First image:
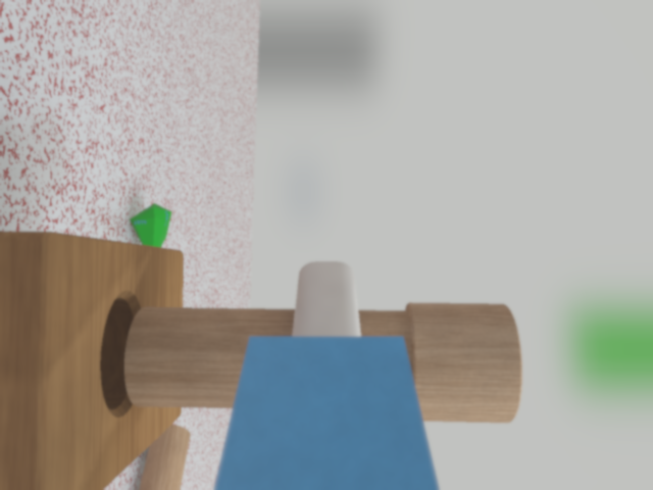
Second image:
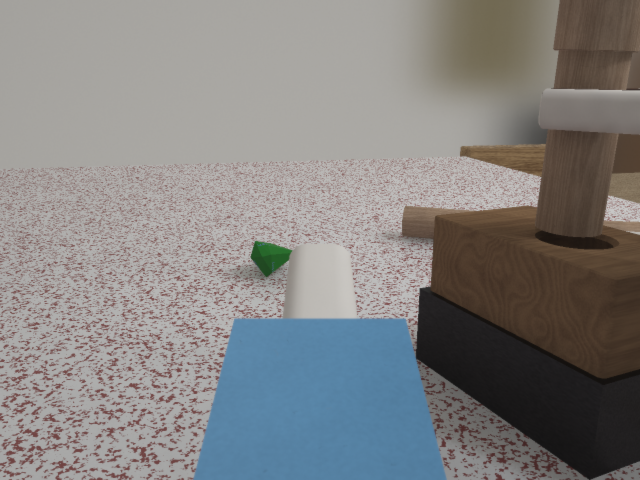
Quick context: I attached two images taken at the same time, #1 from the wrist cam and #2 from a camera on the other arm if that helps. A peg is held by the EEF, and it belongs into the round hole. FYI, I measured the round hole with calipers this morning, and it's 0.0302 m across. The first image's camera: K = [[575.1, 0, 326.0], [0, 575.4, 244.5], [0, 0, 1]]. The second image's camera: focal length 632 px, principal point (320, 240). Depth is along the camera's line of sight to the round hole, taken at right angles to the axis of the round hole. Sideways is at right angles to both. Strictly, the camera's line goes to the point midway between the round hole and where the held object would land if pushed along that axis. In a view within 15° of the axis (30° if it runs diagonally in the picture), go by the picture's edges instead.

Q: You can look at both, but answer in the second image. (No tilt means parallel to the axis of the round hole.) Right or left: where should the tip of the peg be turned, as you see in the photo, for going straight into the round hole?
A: right
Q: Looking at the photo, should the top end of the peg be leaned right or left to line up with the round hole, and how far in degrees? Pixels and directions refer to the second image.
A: Left, 1.8°
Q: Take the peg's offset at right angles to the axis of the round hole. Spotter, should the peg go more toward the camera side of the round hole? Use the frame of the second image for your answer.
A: Yes
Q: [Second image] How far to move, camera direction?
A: 5.9 mm toward the camera.
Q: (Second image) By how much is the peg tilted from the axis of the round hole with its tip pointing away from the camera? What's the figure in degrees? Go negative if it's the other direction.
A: 0.9
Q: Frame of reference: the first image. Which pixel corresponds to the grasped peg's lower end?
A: (143, 355)
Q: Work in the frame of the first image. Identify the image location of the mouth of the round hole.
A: (125, 352)
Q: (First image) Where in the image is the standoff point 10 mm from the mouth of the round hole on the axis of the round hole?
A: (161, 352)
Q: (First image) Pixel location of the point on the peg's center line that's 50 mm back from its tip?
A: (317, 359)
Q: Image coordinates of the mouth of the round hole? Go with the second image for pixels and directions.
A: (576, 238)
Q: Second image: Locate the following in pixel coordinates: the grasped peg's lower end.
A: (567, 228)
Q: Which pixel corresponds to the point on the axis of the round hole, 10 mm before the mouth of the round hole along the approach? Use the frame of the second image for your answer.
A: (578, 216)
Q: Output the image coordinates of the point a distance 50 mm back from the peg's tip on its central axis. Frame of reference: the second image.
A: (585, 113)
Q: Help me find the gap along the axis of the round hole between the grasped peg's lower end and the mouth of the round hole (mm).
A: 2.9 mm
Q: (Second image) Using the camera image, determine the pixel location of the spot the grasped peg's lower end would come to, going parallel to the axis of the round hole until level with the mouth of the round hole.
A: (566, 234)
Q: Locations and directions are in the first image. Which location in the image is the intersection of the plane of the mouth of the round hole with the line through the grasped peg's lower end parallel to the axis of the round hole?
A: (133, 355)
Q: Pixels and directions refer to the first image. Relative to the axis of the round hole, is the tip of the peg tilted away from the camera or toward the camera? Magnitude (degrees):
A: Away, 1.9°
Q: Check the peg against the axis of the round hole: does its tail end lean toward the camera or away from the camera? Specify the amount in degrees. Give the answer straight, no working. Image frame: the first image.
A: Toward, 1.9°
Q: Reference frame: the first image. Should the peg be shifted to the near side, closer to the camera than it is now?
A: Yes
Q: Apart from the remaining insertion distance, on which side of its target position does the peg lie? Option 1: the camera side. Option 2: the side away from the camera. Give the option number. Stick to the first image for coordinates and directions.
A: 2
